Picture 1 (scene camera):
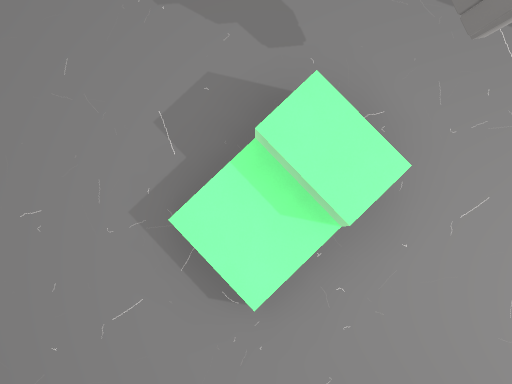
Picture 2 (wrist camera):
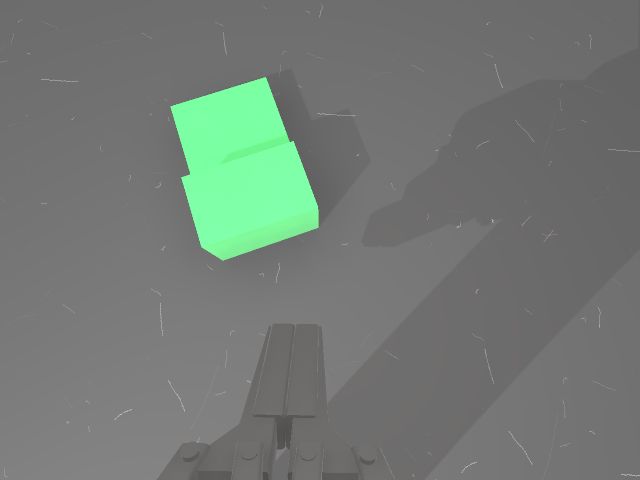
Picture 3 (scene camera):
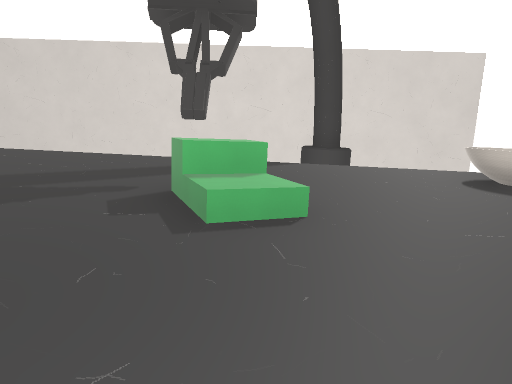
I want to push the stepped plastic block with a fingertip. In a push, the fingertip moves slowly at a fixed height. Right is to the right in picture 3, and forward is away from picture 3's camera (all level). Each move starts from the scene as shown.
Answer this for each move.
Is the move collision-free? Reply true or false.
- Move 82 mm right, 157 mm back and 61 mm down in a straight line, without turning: false
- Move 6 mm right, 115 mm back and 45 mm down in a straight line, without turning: false
